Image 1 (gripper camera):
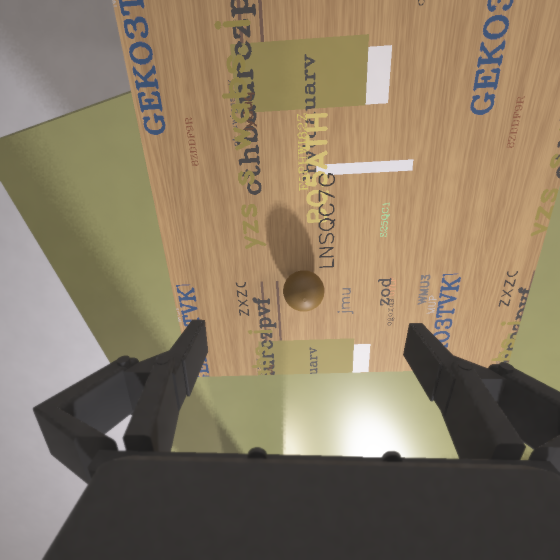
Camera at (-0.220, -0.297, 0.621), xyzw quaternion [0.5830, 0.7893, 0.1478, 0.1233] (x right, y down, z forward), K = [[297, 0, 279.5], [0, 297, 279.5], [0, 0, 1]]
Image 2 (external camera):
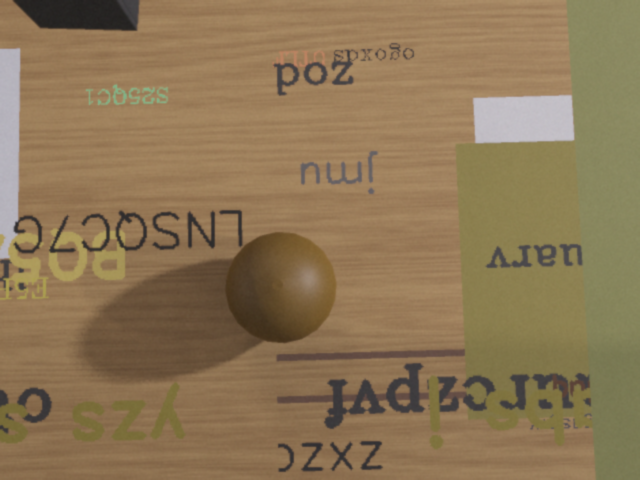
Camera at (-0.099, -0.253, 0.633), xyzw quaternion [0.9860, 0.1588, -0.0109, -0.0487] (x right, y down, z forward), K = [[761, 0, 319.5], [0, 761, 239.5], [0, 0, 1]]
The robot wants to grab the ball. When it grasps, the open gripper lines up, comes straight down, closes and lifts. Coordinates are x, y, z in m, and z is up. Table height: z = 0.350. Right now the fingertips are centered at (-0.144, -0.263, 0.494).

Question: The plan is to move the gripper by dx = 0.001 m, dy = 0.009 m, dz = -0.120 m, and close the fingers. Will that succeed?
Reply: No

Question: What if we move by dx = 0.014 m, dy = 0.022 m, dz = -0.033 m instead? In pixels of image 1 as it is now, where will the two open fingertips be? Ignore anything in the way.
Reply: (249, 334) and (408, 337)

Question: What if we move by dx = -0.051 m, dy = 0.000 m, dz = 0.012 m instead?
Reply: (224, 249) and (474, 252)

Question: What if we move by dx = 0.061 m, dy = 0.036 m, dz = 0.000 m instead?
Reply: (246, 435) and (416, 439)

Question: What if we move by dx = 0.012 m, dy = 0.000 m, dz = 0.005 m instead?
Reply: (199, 361) and (398, 365)
